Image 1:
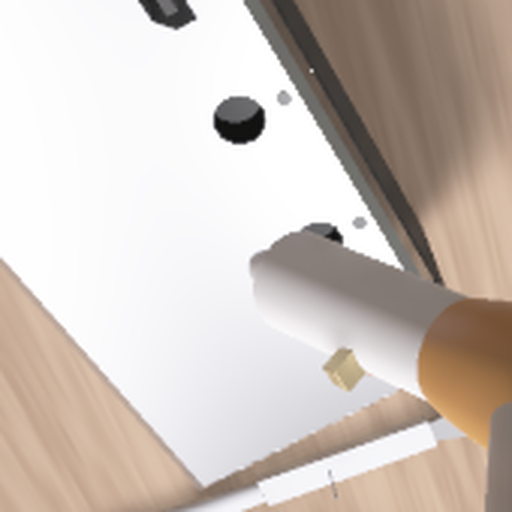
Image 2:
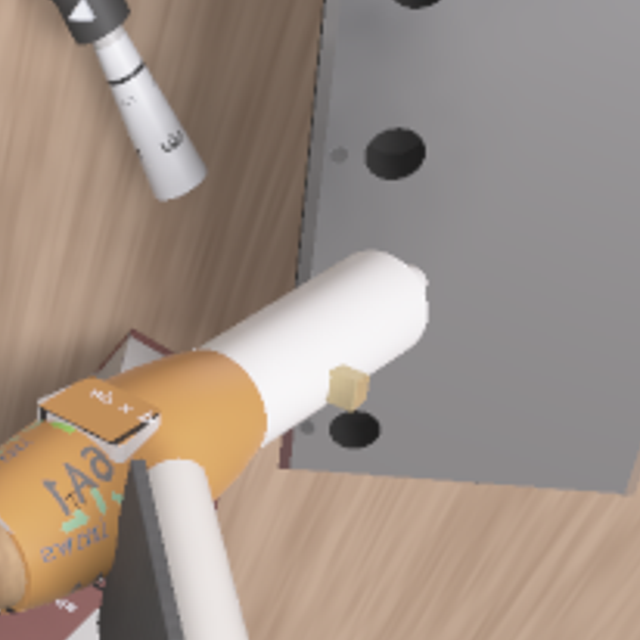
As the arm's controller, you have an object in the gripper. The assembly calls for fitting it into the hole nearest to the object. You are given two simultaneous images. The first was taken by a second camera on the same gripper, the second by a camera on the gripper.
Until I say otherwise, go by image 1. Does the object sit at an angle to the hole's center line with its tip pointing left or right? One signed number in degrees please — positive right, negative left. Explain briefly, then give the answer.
Tip at (259, 265)
30 mm back along its center line: (448, 349)
If it were straight, that would be at (299, 436)
The difference has a component of 166.5 px right
At about 10.2 px/mm, that's 166.5 / 10.2 = 16.3 mm
Its rear end leans asin(16.3 / 30) = 33° that way, so its tip points left
Answer: -33
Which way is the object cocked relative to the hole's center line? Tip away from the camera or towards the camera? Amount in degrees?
away, 6°
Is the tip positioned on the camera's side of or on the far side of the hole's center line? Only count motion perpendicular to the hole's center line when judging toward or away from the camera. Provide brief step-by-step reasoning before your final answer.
Image 1: tip at (259, 265), hole at (239, 120)
Image 2: tip at (412, 280), hole at (395, 154)
Let g be the gap along the axis, d the offset away from image 1's camera, and s the offset to the right in image 1
s ≈ -1.6 mm
In image 1 it looks 15.5 mm out along the axis: 0.47 g + 0.88 d + 0.01 s = 15.5
In image 2 it looks 12.7 mm out along the axis: 0.49 g - 0.8 d - 0.34 s = 12.7
Solving: g = 28.6 mm, d = 2.3 mm
Answer: far side
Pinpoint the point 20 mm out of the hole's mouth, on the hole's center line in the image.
(260, 204)
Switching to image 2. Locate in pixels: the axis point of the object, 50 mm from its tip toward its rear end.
(81, 492)
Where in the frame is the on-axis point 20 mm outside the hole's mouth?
(389, 248)
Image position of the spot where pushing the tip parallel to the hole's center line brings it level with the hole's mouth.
(417, 142)
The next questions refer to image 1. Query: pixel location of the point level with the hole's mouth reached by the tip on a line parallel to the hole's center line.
(230, 139)
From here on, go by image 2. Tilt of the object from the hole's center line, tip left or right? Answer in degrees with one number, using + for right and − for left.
+32
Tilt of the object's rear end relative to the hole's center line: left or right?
left
